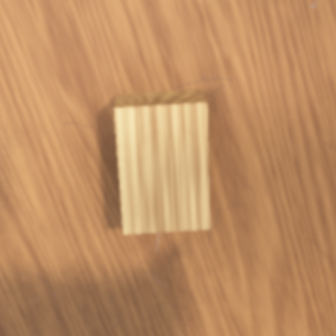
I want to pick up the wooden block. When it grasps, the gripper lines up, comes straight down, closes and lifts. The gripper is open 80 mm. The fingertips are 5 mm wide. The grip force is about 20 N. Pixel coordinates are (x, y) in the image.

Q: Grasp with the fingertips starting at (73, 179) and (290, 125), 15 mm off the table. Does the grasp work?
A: Yes.
